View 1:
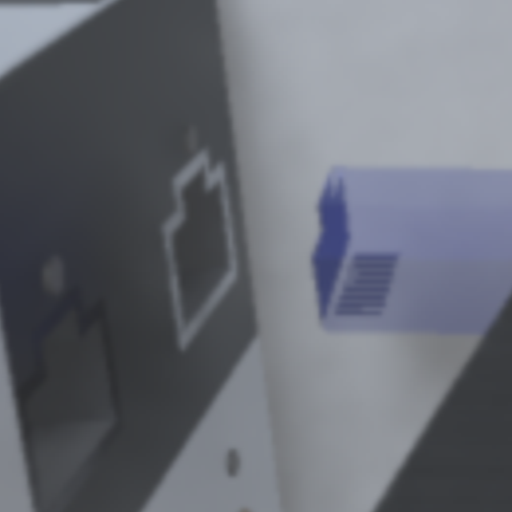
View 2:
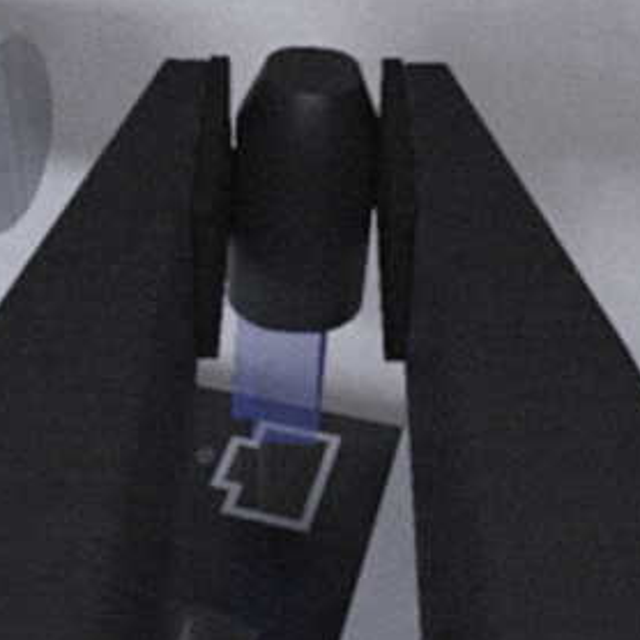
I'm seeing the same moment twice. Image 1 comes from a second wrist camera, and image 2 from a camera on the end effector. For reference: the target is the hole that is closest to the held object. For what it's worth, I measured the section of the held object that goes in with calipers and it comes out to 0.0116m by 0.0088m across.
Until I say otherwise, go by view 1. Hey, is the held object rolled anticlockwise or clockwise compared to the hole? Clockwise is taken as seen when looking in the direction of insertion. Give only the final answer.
anticlockwise

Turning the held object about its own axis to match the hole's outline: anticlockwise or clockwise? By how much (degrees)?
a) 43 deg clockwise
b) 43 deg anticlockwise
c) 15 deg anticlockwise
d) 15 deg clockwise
d
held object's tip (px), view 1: (331, 247)
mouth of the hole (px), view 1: (202, 252)
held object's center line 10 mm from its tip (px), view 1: (468, 249)
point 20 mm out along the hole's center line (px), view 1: (474, 246)
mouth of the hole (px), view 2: (282, 473)
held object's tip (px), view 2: (285, 405)
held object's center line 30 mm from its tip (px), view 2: (305, 163)
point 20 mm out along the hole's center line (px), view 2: (286, 327)
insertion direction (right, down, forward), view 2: [-0.03, 0.86, 0.52]
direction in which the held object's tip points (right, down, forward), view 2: [-0.07, 0.85, 0.52]
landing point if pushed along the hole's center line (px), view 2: (283, 471)
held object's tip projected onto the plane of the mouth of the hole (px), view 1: (203, 250)

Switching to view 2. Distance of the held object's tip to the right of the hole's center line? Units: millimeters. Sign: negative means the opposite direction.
0

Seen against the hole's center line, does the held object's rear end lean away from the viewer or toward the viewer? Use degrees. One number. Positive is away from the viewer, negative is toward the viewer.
-1
